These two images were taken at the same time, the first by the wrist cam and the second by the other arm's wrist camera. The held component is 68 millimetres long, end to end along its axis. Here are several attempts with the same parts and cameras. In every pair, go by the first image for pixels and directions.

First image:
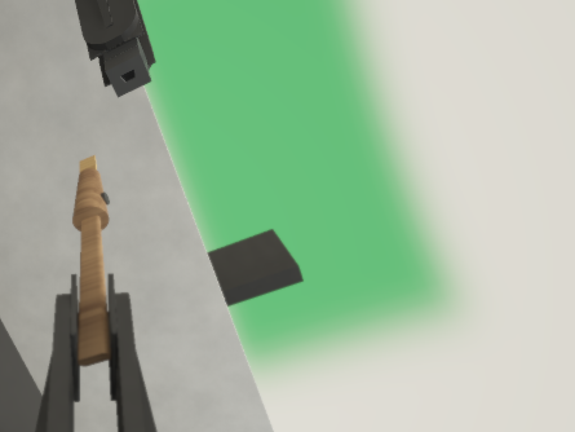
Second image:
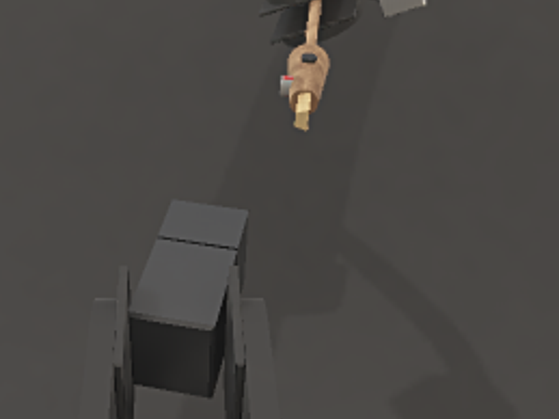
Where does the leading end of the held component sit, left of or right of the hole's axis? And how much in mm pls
15.7 mm left

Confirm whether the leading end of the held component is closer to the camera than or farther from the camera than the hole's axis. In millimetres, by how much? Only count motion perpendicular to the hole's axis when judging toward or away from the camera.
2.2 mm closer

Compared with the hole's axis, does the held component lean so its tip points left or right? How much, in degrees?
1° right
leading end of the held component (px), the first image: (89, 161)

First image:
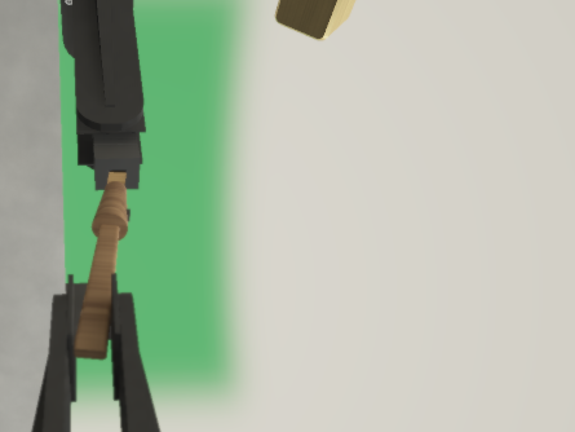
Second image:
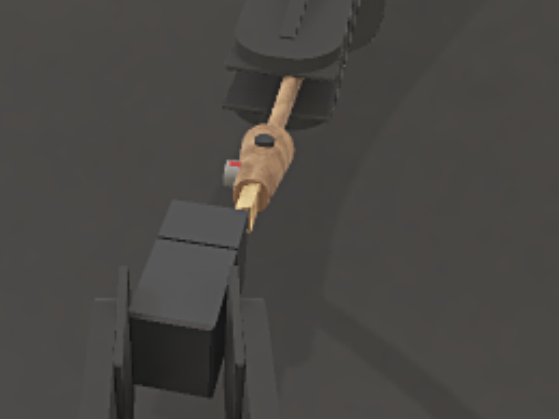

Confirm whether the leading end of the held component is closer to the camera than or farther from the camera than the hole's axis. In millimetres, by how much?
3.8 mm closer

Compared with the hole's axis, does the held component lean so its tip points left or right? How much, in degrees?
8° right
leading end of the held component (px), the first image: (117, 176)

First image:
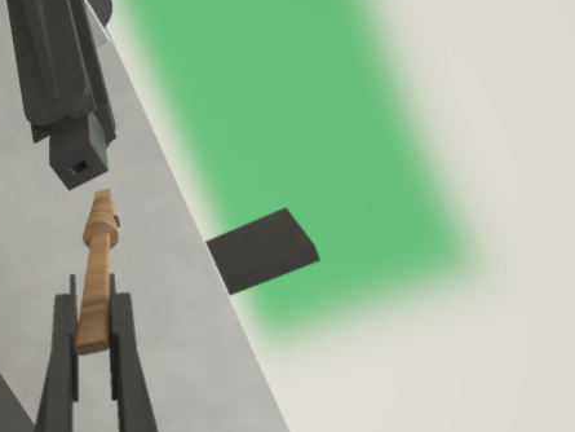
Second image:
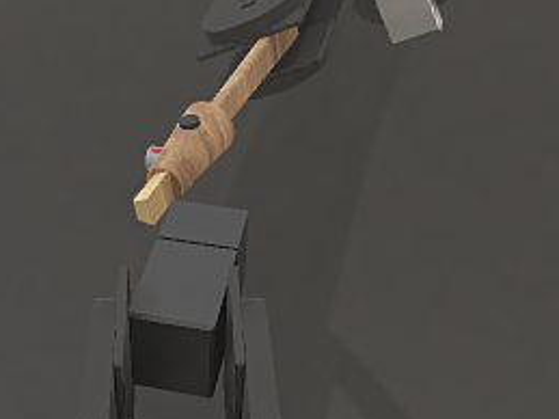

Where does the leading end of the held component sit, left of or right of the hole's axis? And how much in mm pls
6.9 mm right

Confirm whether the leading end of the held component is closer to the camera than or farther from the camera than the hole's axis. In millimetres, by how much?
8.5 mm farther

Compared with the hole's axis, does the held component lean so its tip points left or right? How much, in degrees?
5° right
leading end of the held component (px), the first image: (104, 193)

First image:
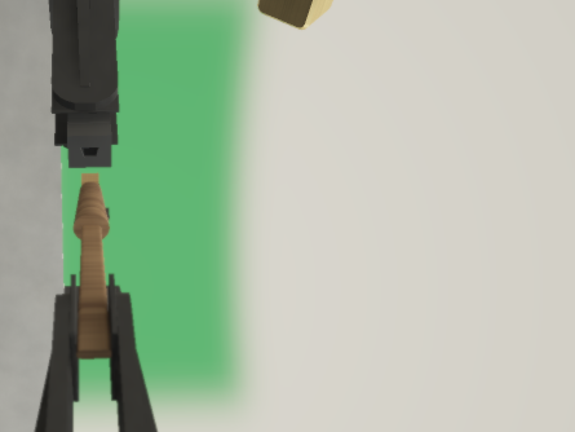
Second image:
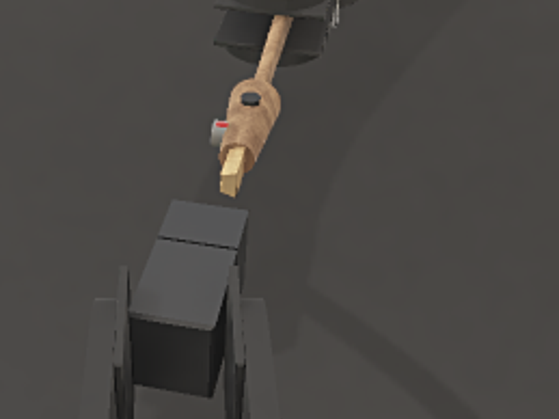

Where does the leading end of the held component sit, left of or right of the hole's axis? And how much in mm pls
0.0 mm

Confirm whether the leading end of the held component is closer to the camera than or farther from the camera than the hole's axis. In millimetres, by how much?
0.0 mm

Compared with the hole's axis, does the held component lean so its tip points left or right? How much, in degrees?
0°
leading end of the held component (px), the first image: (90, 176)
